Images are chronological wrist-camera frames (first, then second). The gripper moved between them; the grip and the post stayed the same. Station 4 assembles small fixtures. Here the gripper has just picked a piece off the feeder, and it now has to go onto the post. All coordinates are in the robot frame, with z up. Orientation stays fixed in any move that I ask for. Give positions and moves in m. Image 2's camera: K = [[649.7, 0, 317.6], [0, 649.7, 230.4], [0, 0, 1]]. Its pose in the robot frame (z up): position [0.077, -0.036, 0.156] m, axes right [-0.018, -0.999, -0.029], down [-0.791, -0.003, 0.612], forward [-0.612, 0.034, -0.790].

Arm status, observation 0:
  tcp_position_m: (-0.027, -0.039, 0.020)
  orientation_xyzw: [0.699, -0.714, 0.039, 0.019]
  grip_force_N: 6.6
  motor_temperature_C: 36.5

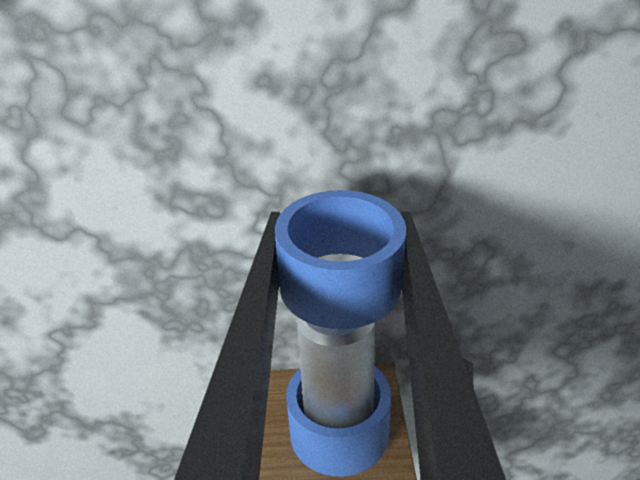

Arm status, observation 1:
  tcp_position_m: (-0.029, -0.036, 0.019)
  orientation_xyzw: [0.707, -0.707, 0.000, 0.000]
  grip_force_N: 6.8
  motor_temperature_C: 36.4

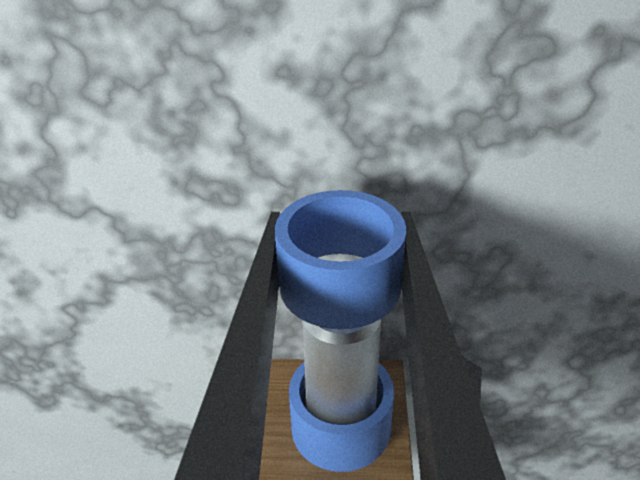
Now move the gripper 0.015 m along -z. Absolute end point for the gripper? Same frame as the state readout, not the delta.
(-0.029, -0.036, 0.004)

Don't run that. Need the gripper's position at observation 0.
(-0.027, -0.039, 0.020)

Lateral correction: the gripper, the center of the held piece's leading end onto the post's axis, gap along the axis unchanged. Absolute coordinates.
(-0.029, -0.036, 0.018)
